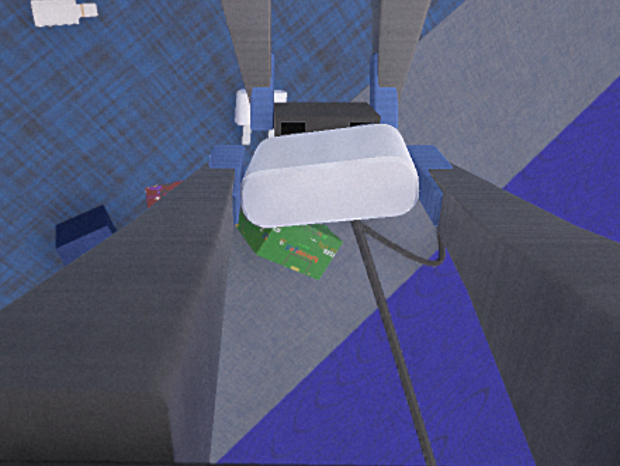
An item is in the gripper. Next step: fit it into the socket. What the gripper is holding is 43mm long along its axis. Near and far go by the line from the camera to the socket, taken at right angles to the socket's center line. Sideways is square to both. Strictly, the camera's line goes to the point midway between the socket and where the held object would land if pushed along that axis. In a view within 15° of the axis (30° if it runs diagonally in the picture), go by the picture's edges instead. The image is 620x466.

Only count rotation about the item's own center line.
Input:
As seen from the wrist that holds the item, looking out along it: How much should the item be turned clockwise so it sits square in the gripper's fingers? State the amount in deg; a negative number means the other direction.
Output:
10

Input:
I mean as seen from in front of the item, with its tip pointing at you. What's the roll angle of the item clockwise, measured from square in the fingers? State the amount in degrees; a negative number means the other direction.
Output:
10
